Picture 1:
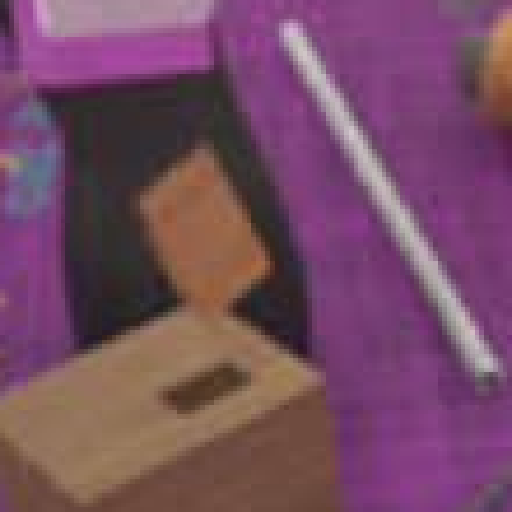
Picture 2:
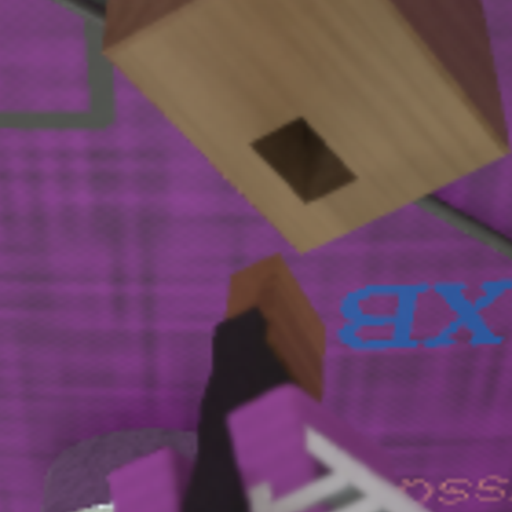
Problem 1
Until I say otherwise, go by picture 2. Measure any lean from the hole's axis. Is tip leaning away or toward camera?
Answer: away
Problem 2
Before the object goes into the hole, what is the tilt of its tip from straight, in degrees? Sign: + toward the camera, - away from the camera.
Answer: -19°
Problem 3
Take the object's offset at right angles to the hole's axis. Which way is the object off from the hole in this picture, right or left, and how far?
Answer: Left, 3 mm
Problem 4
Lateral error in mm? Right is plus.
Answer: -3 mm
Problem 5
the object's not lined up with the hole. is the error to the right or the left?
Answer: to the left
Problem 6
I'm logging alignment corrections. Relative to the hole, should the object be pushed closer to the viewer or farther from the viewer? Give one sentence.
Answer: It should be pushed closer to the viewer.
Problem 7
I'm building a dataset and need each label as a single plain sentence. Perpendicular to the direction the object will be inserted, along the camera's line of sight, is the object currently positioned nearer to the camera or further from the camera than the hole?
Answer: It is positioned further from the camera.
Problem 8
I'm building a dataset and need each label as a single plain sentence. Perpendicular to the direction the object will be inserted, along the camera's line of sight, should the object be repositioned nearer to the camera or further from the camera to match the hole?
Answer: It should be repositioned nearer to the camera.
